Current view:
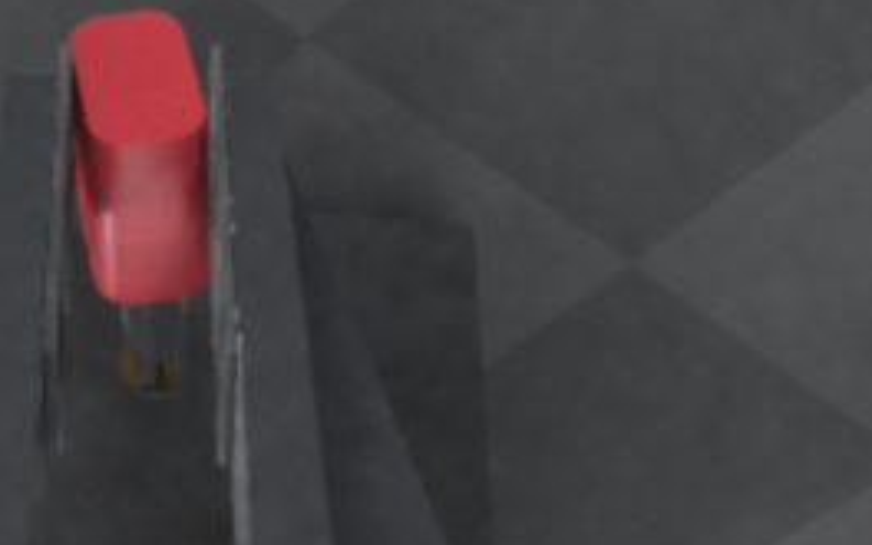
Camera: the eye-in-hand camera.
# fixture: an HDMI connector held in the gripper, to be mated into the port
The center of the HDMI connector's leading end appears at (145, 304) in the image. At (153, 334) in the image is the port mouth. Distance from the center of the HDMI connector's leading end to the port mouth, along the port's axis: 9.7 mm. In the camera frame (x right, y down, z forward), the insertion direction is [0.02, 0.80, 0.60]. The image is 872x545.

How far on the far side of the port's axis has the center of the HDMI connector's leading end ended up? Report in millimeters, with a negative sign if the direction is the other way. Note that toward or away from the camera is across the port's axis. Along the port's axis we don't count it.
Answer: -5.8
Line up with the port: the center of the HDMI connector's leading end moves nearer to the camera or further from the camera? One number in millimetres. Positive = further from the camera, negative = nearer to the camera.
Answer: +5.8
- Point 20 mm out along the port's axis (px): (155, 172)
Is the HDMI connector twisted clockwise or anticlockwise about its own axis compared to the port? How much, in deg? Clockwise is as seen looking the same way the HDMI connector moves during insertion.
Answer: Anticlockwise, 15.4°
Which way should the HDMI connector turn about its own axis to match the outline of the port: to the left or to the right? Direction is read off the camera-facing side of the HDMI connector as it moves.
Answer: Left
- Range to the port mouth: 17.1 cm
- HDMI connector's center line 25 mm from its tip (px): (137, 96)
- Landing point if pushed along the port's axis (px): (145, 379)
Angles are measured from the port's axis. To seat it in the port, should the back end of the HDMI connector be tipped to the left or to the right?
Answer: right
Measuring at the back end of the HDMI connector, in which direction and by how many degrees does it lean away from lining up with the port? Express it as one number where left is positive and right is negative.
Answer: +1.9°
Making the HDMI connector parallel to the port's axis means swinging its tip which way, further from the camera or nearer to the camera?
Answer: Nearer
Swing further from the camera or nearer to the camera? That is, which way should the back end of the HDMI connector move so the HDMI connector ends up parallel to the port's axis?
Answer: Further
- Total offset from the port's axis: 5.9 mm
